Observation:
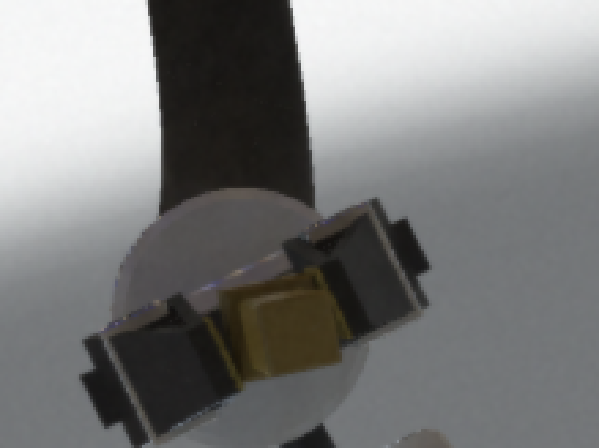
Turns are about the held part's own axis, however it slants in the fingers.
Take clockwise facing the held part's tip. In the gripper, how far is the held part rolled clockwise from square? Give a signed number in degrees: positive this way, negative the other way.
14

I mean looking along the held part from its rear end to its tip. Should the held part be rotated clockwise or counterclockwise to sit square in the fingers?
clockwise

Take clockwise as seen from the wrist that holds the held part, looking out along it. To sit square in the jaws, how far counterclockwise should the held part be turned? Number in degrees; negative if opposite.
-14
